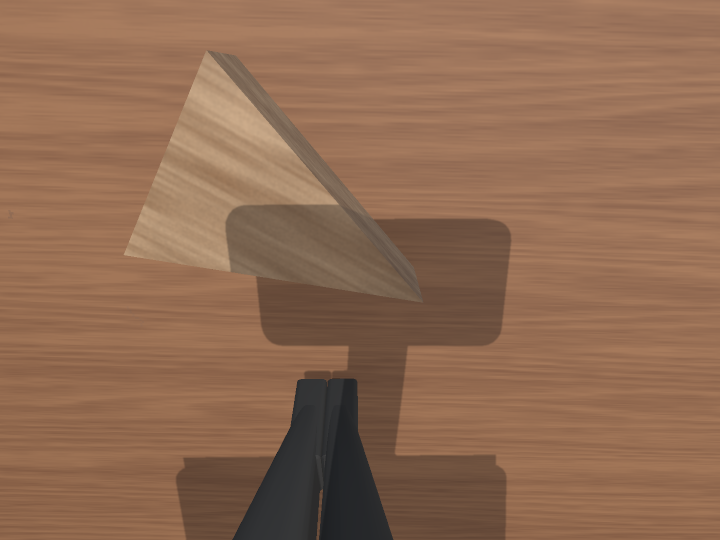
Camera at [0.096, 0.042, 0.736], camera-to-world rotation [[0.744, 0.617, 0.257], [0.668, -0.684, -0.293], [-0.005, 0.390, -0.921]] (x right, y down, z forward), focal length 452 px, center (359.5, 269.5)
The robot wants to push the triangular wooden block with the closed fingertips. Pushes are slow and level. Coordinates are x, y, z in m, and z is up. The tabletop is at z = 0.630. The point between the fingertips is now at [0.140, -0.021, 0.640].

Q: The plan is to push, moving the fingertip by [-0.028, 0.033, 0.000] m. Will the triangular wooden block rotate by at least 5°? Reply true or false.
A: true

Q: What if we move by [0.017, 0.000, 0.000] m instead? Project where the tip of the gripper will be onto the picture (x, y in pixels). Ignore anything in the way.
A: [375, 429]

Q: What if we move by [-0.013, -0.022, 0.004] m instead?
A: [234, 428]

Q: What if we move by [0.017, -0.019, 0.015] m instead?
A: [327, 513]

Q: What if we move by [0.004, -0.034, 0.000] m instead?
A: [262, 473]

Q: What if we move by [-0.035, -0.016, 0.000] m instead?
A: [181, 358]
